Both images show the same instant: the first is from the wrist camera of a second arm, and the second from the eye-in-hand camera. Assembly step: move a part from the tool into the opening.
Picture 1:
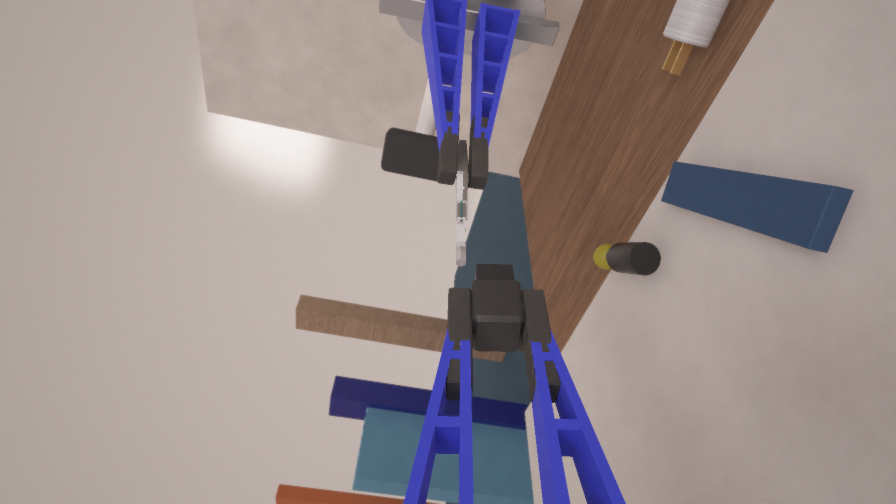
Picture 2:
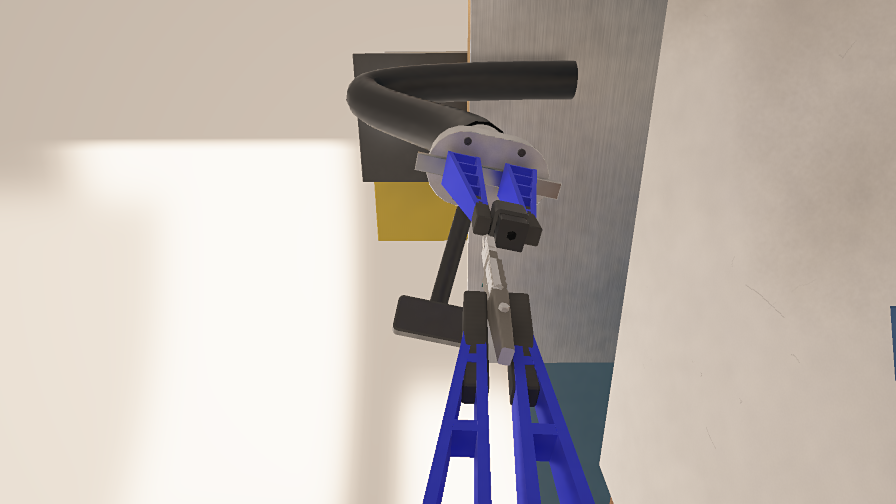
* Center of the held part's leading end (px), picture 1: (460, 262)
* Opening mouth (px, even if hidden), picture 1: (493, 278)
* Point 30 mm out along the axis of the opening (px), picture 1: (489, 222)
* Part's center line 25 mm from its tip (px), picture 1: (461, 214)
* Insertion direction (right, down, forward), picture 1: [-0.02, 0.64, -0.77]
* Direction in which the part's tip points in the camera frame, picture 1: [-0.03, 0.69, -0.73]
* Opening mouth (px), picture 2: (511, 235)
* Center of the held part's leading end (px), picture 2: (486, 238)
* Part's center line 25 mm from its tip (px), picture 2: (491, 267)
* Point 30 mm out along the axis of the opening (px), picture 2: (522, 265)
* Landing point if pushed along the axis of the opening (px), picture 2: (485, 233)
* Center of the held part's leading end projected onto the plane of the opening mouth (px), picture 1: (460, 275)
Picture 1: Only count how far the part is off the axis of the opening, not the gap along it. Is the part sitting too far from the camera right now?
No
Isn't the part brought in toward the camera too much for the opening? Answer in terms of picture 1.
Yes
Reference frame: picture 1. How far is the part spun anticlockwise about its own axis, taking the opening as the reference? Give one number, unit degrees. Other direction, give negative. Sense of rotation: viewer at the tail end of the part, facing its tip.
-0.9
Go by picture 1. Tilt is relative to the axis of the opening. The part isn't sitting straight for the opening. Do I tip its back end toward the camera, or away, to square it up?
Away
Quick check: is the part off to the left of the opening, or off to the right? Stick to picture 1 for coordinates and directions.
It's off to the left.
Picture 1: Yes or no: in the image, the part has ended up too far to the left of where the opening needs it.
Yes
